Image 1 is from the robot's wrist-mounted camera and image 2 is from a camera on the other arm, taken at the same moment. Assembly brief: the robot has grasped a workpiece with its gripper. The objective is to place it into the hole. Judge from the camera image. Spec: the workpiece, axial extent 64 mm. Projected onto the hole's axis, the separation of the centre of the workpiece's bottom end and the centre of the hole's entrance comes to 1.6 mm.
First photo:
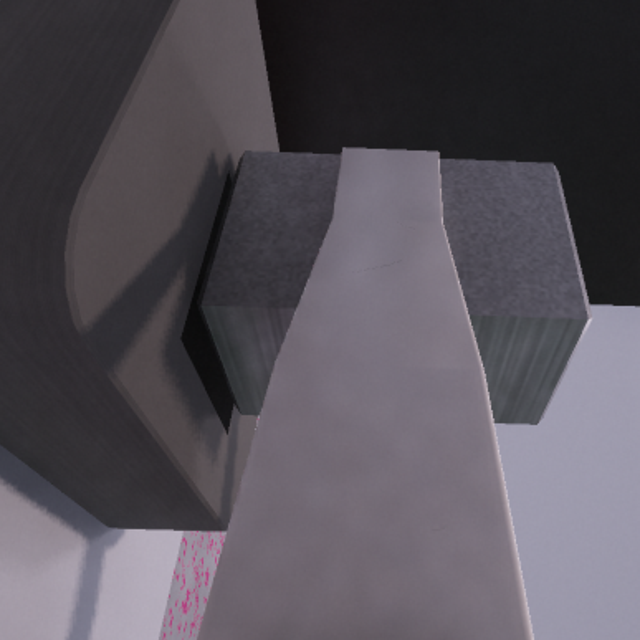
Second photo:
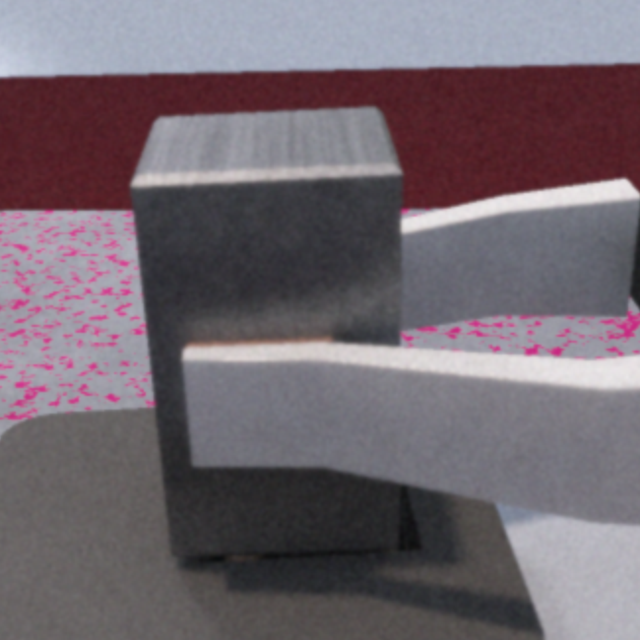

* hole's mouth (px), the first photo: [228, 306]
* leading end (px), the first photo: [237, 285]
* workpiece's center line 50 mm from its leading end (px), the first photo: [484, 294]
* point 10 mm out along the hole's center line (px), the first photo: [278, 308]
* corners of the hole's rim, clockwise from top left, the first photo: [228, 170], [258, 285], [227, 435], [180, 339]
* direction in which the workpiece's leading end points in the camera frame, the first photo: [-1.00, -0.04, -0.02]
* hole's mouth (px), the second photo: [304, 501]
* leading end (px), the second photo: [284, 500]
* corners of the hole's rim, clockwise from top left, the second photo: [201, 458], [396, 447], [423, 550], [197, 563]
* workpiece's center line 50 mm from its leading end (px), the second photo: [271, 226]
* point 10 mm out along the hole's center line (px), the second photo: [302, 452]
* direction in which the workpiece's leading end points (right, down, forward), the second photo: [0.05, 0.84, 0.54]
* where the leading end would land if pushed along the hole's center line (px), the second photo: [285, 508]
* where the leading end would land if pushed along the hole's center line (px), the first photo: [229, 284]
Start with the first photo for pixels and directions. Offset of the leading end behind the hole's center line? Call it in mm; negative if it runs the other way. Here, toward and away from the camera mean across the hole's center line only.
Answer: +0.1
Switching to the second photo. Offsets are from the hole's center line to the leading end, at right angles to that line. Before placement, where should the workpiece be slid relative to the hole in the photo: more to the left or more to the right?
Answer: It should be slid more to the right.
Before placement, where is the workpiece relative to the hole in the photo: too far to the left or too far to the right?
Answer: It's too far to the left.
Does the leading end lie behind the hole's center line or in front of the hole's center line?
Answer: in front
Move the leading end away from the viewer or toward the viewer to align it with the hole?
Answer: away
